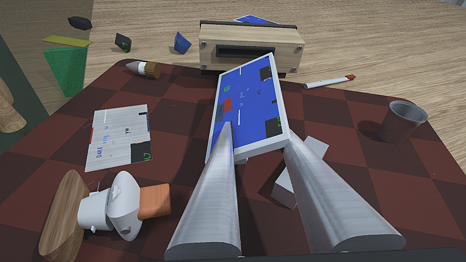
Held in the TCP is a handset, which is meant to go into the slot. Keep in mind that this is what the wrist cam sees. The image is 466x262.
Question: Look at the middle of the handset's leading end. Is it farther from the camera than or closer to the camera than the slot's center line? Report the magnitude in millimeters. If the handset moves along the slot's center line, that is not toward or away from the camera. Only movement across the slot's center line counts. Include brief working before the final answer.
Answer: Tip at (245, 66), slot at (245, 52)
Gap along the axis ≈ 25.4 mm
Pushed straight in, it lands at (243, 55)
Its miss has a component of 2.5 px farther from the camera
Scale that way ≈ 0.86 px/mm
Offset = 2.5 / 0.86 = 2.9 mm
Answer: 2.9 mm farther
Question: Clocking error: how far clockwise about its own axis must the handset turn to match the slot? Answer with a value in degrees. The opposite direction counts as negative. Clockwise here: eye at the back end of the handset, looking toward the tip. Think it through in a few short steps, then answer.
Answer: Across its tip, its midline runs from (221, 77) to (272, 55)
Matched to the slot, that would run from (217, 64) to (273, 68)
So it's rolled about 30° counterclockwise
Answer: +30
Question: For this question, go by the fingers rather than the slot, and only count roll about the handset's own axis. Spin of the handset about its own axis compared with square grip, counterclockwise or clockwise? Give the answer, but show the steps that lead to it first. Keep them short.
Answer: Across its tip, its midline runs from (221, 77) to (272, 55)
Square in the fingers, that would run from (217, 65) to (273, 67)
So it's rolled about 27° counterclockwise
Answer: counterclockwise
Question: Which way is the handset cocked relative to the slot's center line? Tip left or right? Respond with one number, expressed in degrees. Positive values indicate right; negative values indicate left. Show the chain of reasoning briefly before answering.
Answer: Tip at (245, 66)
50 mm back along its center line: (245, 93)
If it were straight, that would be at (250, 93)
The difference has a component of 4.3 px left
At about 1.15 px/mm, that's 4.3 / 1.15 = 3.7 mm
Its back end leans asin(3.7 / 50) = 4° that way, so its tip points right
Answer: +4
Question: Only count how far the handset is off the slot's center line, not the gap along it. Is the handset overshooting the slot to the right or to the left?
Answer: left
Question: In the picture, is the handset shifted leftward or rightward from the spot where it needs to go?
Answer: It's shifted leftward.
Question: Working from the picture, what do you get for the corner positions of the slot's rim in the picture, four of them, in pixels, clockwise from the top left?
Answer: (218, 48), (272, 50), (271, 57), (218, 55)
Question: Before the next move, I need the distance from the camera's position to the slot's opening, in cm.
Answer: 27.0 cm
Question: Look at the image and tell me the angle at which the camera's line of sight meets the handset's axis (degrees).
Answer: 27
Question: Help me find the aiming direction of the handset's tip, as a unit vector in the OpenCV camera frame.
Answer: [0.04, -0.67, 0.74]
